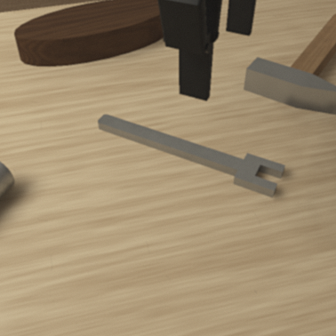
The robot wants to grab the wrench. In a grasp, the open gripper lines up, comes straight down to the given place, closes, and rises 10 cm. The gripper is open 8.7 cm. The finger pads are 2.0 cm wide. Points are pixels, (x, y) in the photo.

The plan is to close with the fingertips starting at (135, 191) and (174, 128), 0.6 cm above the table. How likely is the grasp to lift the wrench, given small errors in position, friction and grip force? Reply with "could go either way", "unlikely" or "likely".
could go either way
